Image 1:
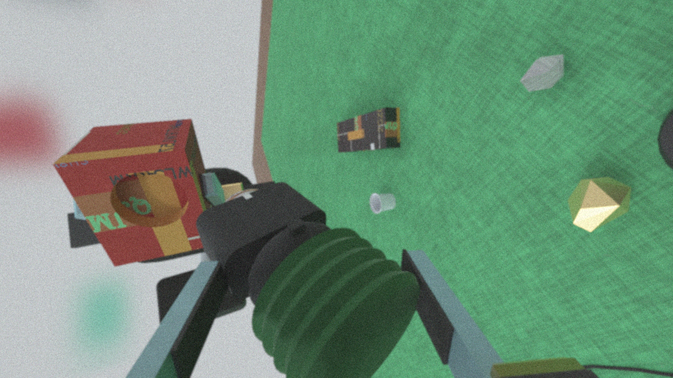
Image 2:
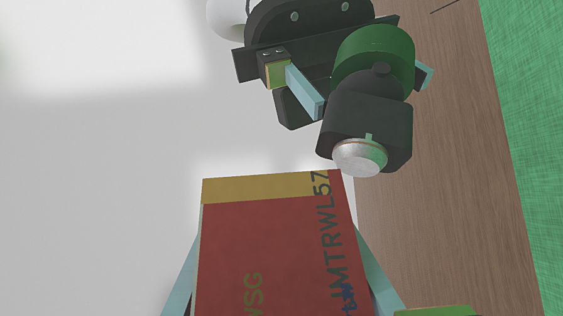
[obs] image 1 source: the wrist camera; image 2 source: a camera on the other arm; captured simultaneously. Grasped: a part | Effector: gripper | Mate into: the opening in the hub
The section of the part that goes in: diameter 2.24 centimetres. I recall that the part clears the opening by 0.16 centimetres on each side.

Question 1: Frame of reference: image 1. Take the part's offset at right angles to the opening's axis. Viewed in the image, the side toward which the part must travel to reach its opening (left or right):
Left

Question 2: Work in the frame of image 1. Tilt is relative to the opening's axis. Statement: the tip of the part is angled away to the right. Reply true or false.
false

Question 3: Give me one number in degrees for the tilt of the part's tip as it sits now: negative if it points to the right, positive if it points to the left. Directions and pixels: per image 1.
+20°
